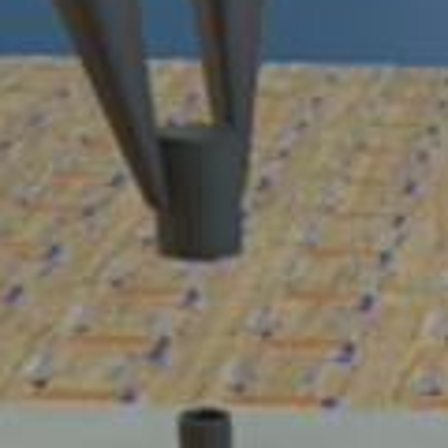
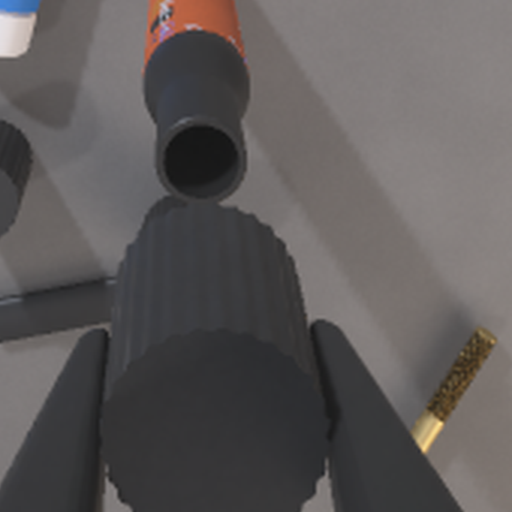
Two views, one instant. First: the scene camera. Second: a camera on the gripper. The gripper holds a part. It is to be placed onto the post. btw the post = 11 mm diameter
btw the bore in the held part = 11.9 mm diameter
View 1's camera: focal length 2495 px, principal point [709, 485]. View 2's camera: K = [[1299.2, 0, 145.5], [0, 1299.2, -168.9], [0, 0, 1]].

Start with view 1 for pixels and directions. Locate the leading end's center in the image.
[199, 251]
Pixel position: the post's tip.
[204, 415]
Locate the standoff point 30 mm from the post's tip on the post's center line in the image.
[199, 273]
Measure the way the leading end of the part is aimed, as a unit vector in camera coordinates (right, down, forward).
[-0.04, 0.94, 0.33]
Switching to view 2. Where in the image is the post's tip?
[201, 161]
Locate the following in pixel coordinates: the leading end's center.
[207, 291]
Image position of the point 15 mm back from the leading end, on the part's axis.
[211, 374]
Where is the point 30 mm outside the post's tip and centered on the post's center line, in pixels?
[208, 272]
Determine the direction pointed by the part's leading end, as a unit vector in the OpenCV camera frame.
[0.02, -0.09, 1.00]
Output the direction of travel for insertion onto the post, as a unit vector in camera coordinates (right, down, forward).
[0.02, -0.10, 0.99]
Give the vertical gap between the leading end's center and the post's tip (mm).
34.6
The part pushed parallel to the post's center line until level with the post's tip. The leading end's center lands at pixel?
[199, 160]
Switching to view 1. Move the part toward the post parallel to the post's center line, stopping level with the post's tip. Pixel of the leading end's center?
[205, 415]
